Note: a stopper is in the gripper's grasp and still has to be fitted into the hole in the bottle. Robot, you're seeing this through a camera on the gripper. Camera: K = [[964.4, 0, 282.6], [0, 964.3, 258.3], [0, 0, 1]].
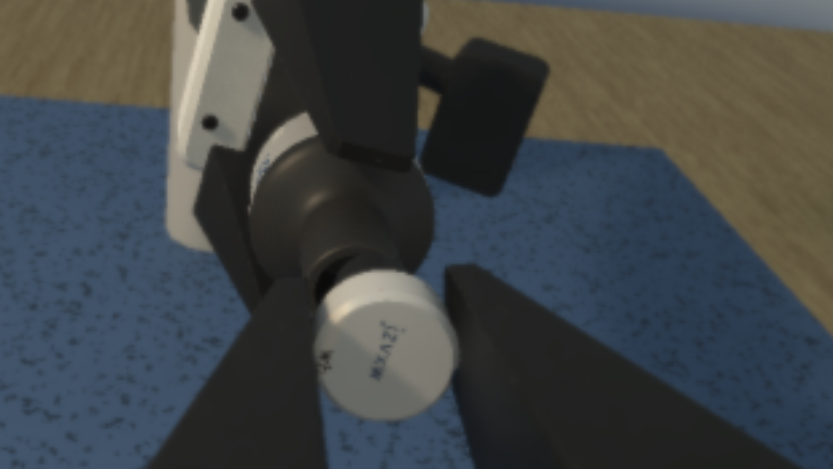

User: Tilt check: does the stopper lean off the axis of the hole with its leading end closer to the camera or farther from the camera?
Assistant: Farther
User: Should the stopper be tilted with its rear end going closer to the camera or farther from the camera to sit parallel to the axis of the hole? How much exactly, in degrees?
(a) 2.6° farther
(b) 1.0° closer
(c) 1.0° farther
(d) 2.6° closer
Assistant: a
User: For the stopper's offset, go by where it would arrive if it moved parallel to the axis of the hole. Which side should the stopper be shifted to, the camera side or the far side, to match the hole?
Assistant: The far side, 10 mm.
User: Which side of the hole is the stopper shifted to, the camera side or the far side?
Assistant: The camera side, 10 mm.
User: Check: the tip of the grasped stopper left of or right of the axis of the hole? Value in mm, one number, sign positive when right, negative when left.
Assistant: 3
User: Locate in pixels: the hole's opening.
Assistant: [355, 292]
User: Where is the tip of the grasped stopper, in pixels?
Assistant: [372, 289]
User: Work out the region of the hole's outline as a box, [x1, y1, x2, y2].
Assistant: [314, 255, 396, 329]
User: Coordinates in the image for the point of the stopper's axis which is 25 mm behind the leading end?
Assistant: [386, 361]
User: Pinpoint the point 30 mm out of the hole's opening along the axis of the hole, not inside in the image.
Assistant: [371, 376]
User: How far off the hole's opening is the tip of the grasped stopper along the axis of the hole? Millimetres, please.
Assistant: 20 mm
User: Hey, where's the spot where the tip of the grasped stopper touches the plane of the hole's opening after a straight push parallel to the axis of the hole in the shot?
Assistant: [361, 241]
